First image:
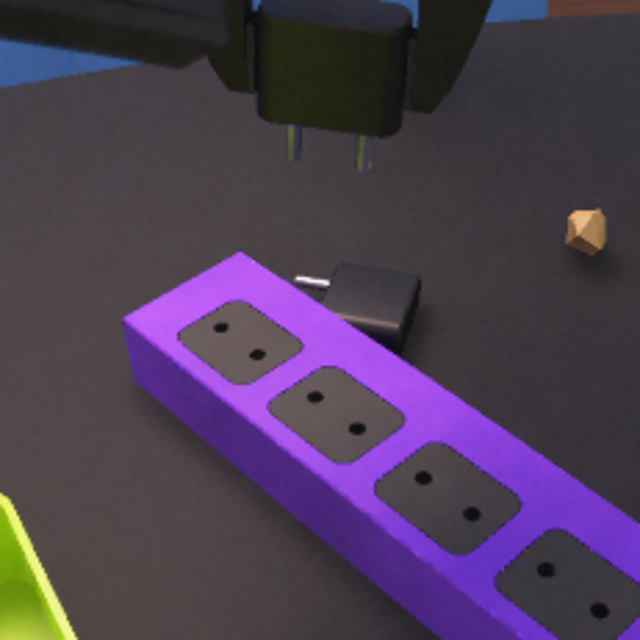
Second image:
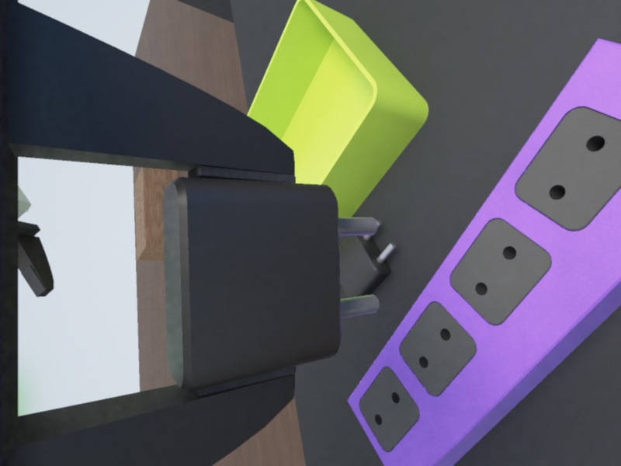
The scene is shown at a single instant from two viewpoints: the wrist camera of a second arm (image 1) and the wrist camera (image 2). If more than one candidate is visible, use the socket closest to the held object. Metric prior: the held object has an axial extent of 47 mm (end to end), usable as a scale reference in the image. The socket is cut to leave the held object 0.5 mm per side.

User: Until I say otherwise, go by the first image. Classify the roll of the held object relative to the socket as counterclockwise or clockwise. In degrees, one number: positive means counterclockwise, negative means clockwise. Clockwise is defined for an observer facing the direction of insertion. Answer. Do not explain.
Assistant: 37

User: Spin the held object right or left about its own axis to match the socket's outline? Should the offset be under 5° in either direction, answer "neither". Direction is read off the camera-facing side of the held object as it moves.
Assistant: left

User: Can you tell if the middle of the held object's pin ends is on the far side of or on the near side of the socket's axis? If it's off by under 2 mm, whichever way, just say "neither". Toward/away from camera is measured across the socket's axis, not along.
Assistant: far side

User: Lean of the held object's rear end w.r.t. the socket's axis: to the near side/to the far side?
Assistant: near side

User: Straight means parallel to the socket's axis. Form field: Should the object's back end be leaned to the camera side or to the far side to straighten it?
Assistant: The back end should be leaned 4° to the far side.

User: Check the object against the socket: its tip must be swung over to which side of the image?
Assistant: Right

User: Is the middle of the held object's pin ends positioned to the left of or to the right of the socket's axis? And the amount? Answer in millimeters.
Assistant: 0.7 mm left

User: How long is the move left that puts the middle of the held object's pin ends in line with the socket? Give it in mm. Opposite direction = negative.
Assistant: -0.7

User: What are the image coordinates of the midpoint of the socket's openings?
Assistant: (336, 412)

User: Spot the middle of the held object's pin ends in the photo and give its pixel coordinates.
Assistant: (327, 162)

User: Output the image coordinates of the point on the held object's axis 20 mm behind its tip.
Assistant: (330, 101)

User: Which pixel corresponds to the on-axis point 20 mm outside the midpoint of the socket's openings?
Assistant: (335, 365)

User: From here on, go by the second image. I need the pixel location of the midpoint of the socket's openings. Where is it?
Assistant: (494, 271)

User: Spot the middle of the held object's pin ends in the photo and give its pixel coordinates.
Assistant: (373, 264)

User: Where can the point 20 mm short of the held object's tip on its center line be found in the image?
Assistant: (304, 271)

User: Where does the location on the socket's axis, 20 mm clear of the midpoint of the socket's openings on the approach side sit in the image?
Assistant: (466, 271)

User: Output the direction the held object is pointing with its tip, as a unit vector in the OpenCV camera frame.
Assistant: [0.84, -0.03, 0.53]

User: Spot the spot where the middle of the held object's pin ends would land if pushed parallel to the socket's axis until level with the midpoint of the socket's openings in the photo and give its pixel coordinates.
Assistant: (531, 265)

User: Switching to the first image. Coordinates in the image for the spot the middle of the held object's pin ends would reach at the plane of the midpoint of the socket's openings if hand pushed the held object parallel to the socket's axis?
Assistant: (333, 381)
